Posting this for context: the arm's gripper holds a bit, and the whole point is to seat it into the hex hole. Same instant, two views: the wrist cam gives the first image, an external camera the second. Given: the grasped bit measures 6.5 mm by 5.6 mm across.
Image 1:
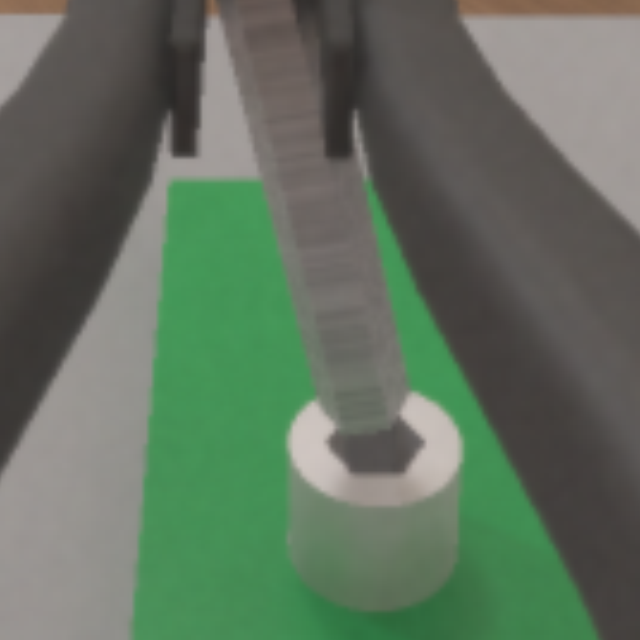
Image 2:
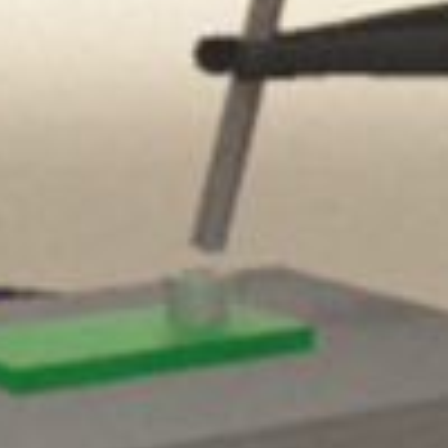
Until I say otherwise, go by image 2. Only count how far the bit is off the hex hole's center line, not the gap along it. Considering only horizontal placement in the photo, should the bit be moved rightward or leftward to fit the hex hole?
It should be moved leftward.
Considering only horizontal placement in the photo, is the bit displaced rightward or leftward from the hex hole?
It's displaced rightward.
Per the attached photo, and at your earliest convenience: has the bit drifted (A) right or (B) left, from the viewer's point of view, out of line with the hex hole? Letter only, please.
A
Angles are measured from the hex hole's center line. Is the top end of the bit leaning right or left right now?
Right
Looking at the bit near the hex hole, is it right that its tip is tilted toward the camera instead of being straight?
No
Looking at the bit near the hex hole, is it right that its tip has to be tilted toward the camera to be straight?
Yes
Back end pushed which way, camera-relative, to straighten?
Away from the camera.
